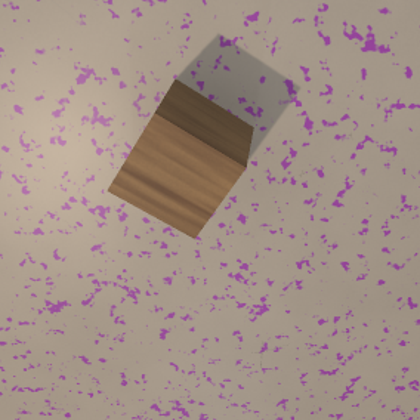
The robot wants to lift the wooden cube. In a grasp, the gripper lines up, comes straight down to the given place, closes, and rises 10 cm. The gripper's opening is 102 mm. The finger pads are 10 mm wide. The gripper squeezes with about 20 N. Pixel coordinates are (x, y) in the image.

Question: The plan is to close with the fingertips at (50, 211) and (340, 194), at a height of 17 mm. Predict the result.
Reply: It slips out as the fingers close.
